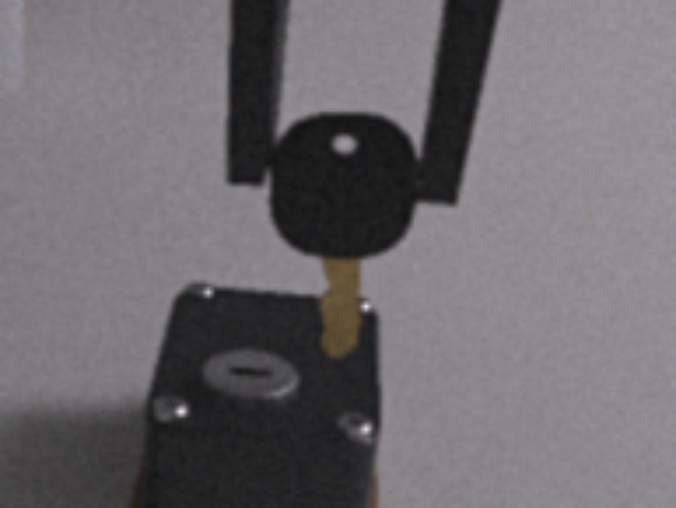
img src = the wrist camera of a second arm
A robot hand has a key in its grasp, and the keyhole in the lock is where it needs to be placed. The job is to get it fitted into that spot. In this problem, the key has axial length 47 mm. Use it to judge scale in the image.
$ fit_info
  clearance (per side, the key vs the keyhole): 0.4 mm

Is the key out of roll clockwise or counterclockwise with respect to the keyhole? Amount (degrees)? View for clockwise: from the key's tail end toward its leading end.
Can't tell exactly from this view: probably between 26° clockwise and 13° counterclockwise. I'd look again from closer, or from another side.
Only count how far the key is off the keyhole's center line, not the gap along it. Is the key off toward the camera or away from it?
toward
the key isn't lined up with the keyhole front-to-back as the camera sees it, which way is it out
forward, toward the camera
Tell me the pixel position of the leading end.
[335, 354]
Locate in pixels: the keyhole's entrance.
[250, 372]
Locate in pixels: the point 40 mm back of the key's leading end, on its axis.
[344, 154]
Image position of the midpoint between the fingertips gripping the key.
[343, 170]
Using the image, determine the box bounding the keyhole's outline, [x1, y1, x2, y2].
[227, 366, 272, 377]
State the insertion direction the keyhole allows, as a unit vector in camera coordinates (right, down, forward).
[-0.02, 0.82, 0.57]
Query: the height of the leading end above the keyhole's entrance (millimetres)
7.2 mm
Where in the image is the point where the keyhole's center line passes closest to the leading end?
[253, 340]
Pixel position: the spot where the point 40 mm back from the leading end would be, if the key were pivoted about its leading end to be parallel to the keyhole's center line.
[360, 157]
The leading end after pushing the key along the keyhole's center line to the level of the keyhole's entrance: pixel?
[331, 386]
